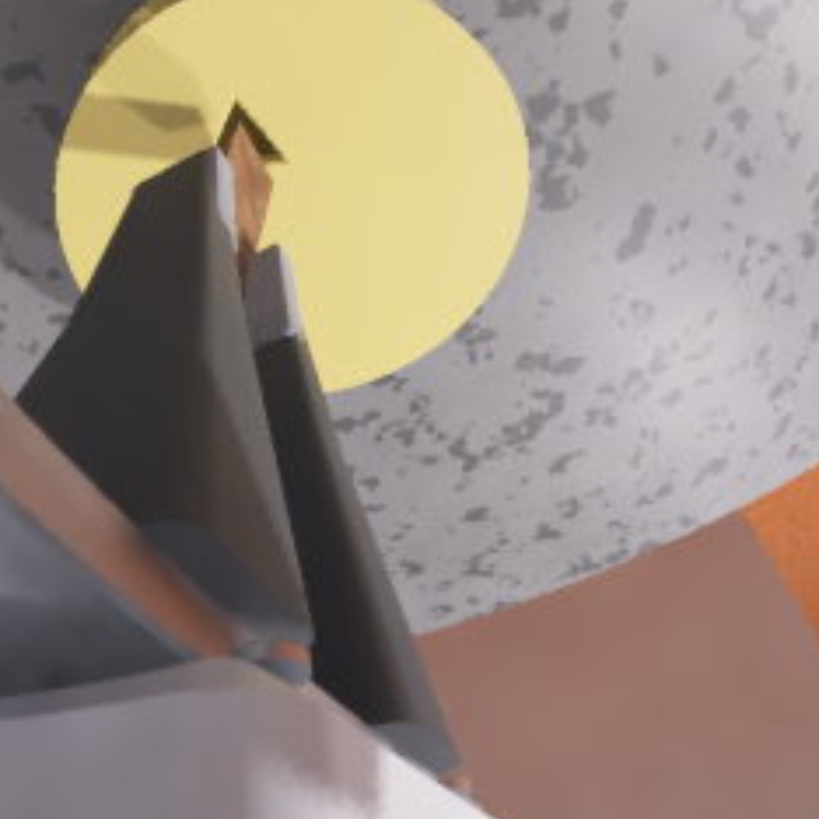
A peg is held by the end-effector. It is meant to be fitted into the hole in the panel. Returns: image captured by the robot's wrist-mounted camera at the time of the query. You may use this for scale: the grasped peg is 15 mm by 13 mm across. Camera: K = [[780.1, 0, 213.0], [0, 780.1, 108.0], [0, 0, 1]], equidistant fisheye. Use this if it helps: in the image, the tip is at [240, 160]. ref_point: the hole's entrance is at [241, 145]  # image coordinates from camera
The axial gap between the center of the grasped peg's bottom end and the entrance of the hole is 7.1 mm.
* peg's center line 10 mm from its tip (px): [233, 177]
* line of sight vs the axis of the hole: 24 degrees
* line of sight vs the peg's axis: 23 degrees
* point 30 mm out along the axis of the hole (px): [246, 209]
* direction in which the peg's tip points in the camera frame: [0.17, -0.30, 0.94]
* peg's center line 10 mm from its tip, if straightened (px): [241, 180]
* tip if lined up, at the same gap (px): [242, 158]
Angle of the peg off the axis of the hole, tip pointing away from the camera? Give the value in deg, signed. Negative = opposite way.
4
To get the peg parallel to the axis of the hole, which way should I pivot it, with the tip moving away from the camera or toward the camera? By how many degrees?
toward, 4 degrees
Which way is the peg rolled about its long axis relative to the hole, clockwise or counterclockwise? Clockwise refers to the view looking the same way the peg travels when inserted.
clockwise
